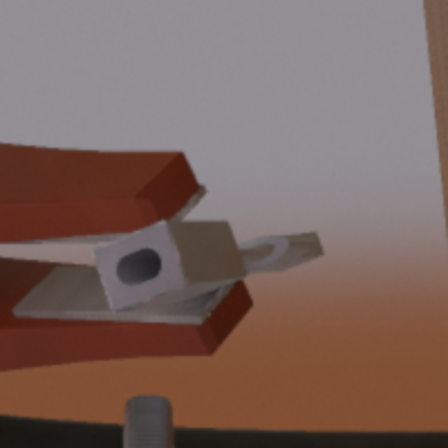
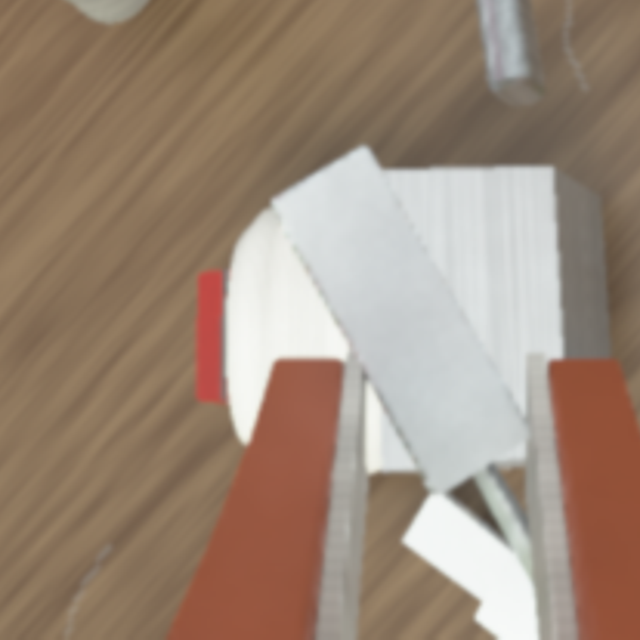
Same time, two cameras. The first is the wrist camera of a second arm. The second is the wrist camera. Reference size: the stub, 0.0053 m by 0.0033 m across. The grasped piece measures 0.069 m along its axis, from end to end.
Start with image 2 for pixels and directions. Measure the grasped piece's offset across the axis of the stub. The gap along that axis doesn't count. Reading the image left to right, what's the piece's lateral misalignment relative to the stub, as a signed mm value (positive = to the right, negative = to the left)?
-15 mm

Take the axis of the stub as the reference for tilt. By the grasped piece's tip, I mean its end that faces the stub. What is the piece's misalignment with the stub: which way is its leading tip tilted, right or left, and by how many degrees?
Left, 24 degrees

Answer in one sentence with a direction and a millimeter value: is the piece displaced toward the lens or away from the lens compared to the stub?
It is displaced 5 mm away from the lens.

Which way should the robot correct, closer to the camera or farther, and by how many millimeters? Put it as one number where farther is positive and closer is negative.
-5 mm

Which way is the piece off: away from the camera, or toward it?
away

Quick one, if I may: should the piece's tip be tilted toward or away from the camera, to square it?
Away
